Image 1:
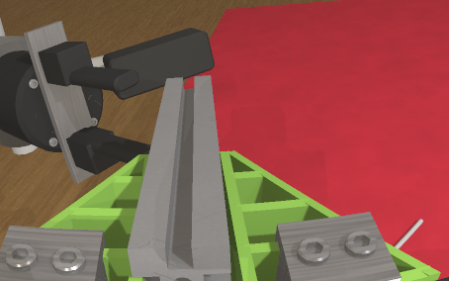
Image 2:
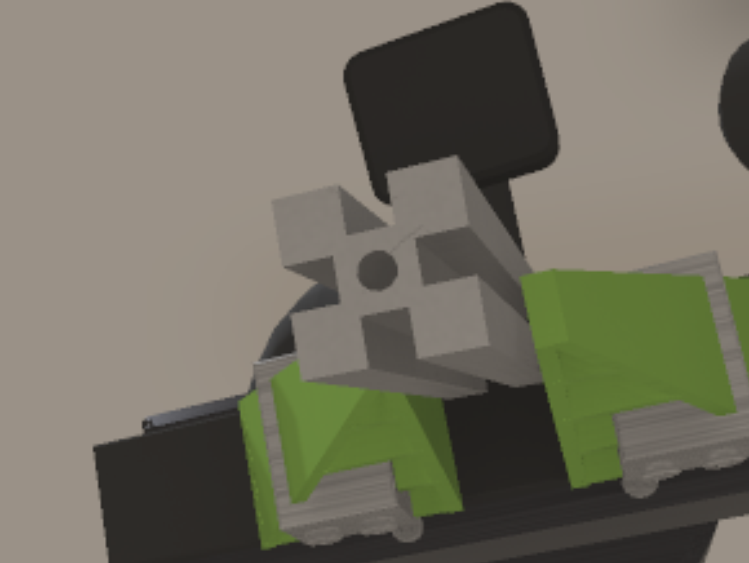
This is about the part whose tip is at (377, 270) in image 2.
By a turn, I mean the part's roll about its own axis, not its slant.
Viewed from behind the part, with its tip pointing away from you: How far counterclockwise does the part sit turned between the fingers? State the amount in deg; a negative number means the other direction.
3
